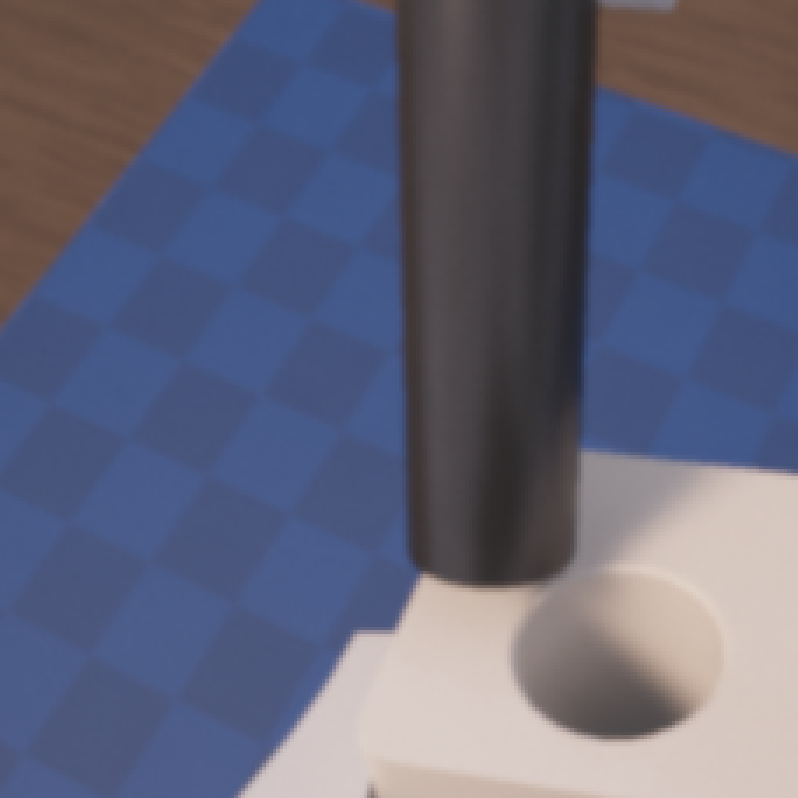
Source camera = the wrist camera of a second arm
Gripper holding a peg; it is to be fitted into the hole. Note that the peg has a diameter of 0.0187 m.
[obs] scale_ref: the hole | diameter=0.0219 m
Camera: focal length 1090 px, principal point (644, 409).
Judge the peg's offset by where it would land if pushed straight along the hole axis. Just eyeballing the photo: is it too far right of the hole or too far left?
It's too far left.
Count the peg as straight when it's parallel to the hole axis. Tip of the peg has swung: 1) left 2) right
1
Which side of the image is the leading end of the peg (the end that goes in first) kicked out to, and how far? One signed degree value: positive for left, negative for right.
6°
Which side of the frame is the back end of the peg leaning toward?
Right
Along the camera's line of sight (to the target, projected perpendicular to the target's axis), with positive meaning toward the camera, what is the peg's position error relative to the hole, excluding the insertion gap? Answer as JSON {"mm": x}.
{"mm": -13.1}
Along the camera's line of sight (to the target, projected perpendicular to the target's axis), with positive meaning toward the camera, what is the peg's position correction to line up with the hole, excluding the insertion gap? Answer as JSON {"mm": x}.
{"mm": 13.1}
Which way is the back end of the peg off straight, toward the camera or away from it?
Away from the camera, by 18°.
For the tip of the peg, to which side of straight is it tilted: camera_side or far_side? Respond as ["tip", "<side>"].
["tip", "camera_side"]
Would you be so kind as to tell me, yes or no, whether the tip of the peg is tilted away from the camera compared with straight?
No
